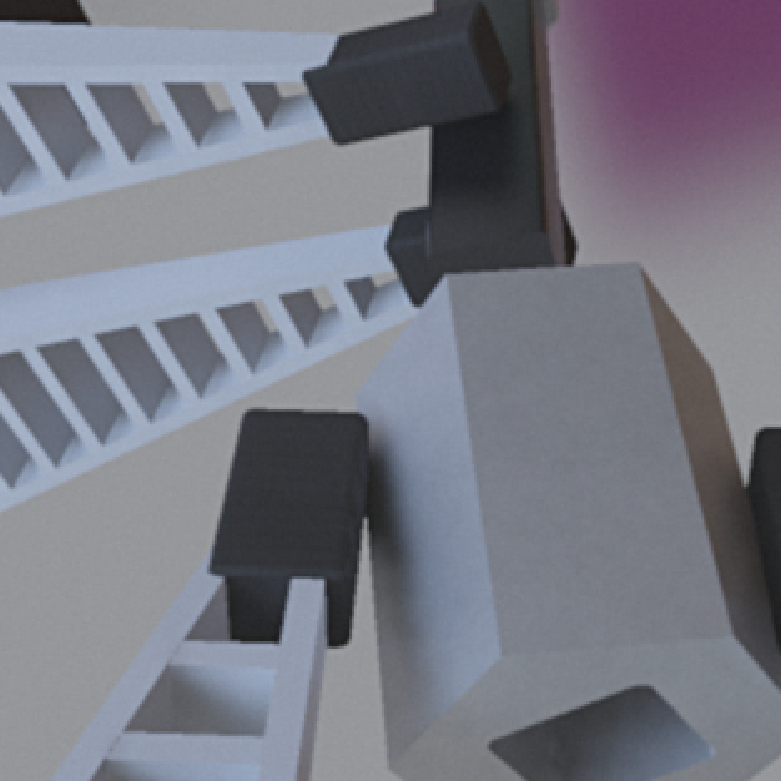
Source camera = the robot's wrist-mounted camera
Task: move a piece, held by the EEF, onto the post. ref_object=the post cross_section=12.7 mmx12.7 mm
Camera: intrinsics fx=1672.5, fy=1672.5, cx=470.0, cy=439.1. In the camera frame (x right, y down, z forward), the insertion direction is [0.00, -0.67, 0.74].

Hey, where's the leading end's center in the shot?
(535, 379)

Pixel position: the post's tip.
(499, 292)

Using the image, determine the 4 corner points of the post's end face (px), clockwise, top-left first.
(424, 255), (547, 230), (571, 327), (454, 350)

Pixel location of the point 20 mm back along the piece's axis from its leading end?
(568, 564)

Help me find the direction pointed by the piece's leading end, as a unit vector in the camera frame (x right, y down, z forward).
[-0.11, -0.76, 0.64]

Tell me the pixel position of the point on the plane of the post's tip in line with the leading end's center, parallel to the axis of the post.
(526, 209)

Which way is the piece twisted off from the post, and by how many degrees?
Counterclockwise, 16°

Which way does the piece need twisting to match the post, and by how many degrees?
Clockwise, 16°

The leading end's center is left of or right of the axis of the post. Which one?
right

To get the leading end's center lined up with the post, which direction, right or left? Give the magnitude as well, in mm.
left, 3.0 mm

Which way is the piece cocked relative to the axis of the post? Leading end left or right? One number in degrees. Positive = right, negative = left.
-6

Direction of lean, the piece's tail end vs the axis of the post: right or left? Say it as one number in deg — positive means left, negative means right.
-6

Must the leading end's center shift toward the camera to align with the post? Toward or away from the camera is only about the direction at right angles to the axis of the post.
no

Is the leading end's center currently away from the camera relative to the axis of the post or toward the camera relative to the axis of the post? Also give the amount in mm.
toward, 10.1 mm

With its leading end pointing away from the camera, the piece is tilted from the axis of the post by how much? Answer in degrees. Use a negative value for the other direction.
-8

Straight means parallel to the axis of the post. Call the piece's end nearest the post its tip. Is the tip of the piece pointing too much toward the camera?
Yes
